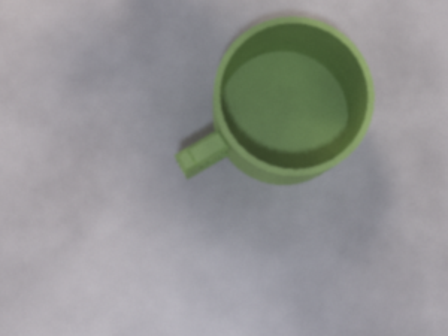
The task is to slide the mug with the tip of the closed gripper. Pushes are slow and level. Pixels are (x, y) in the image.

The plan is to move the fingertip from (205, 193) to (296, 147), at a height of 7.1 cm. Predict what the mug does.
It slides, and turns counterclockwise by about 25° (seen from above).
